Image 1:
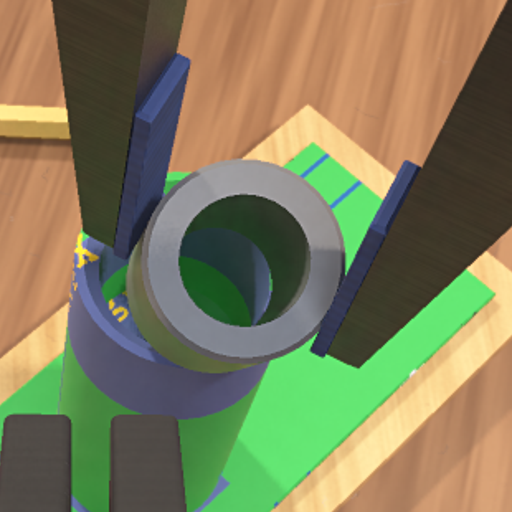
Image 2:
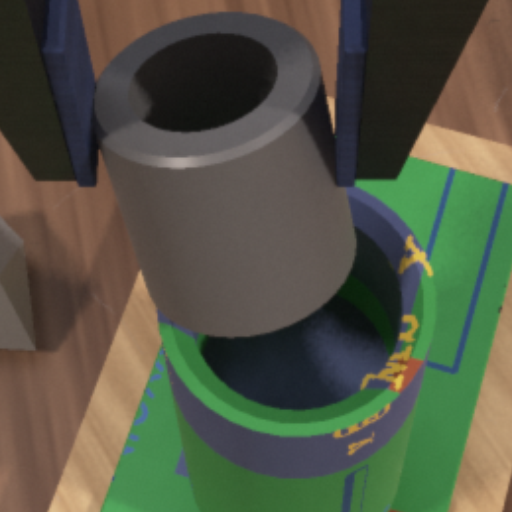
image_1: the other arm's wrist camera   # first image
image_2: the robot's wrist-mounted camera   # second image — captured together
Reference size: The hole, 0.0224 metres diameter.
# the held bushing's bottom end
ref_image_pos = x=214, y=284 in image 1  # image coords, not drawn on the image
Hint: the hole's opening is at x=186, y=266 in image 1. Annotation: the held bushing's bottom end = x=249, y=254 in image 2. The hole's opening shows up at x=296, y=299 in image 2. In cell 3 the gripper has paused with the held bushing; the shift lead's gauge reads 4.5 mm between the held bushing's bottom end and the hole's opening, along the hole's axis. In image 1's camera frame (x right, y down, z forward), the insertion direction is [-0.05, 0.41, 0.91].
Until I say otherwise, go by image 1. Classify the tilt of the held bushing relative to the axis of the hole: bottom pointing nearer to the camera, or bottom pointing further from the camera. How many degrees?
further, 23°

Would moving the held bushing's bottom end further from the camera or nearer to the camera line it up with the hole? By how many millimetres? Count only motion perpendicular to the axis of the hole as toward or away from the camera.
further, 4 mm

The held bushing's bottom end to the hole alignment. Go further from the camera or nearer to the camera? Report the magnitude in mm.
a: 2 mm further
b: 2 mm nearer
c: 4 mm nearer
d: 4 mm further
d

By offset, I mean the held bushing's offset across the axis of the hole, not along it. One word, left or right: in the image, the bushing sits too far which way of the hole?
right

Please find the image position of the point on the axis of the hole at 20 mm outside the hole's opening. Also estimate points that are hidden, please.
x=210, y=178

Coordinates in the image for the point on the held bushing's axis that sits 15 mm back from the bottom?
x=233, y=269

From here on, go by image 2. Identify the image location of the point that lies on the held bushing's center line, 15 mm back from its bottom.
x=220, y=147

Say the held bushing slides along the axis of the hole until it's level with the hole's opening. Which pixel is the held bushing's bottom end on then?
x=250, y=271

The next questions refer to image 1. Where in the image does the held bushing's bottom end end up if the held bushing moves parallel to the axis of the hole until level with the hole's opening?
x=209, y=302
